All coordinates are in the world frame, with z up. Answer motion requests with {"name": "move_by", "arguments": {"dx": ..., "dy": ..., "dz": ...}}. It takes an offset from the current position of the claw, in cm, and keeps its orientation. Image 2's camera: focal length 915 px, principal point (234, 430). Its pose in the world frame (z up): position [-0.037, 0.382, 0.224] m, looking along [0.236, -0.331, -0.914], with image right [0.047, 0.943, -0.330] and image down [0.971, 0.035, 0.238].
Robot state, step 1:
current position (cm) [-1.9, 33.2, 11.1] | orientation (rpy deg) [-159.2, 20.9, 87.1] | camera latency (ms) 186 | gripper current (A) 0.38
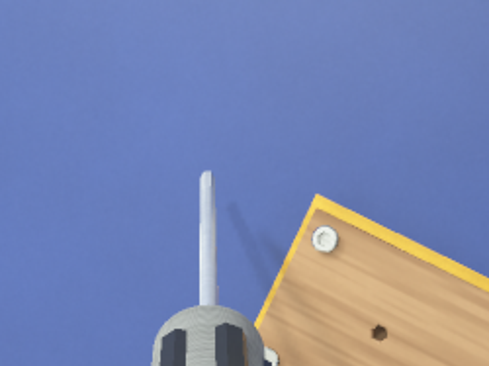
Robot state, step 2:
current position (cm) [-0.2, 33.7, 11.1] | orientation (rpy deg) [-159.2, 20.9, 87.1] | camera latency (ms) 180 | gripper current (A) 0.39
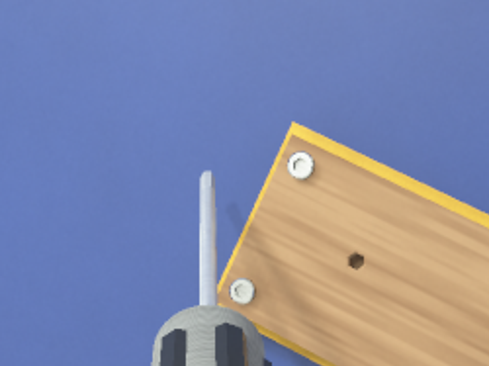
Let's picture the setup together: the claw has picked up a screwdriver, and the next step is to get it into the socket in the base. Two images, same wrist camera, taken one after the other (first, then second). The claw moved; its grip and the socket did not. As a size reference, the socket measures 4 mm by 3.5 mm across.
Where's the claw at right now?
[-0.2, 33.7, 11.1]
